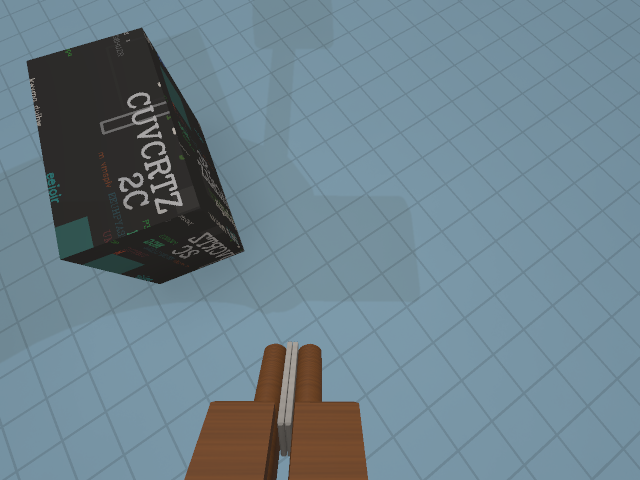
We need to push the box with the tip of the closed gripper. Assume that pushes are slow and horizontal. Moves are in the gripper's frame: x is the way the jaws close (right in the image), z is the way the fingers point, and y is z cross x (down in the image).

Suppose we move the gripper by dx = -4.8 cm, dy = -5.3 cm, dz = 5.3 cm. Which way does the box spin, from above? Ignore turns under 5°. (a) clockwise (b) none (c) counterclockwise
c

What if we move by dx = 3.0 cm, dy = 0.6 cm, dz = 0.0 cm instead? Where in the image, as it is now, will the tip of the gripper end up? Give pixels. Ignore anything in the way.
(366, 366)
